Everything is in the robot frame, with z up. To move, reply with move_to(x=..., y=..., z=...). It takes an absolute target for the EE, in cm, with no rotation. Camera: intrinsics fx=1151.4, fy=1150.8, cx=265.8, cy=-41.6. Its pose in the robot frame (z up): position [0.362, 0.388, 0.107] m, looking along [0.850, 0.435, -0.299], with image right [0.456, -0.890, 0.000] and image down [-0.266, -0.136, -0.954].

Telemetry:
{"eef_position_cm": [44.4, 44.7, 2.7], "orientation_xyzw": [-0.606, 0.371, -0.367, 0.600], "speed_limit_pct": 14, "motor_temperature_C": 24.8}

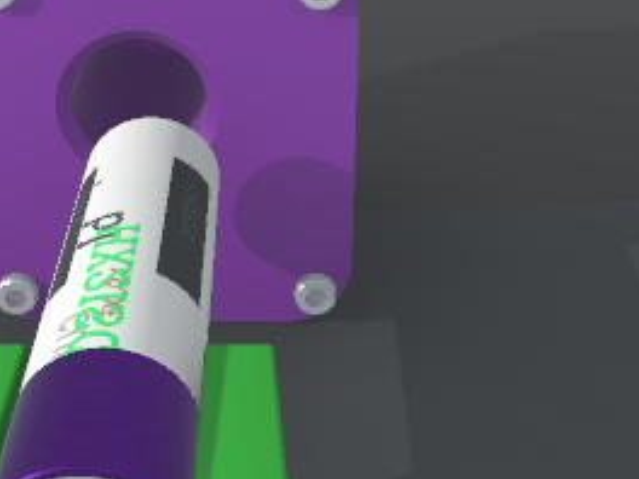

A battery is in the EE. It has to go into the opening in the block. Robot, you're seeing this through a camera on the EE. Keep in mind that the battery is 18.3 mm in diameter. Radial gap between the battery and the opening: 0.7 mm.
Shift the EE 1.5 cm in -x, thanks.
move_to(x=42.9, y=44.7, z=2.7)
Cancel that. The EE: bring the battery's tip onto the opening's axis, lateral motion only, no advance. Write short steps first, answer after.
Now at [44.4, 44.7, 2.7]
Move by [-0.1, 0.3, 0.6]
x: 44.4 - 0.1 = 44.3
y: 44.7 + 0.3 = 45.0
z: 2.7 + 0.6 = 3.3
Answer: move_to(x=44.3, y=45.0, z=3.3)
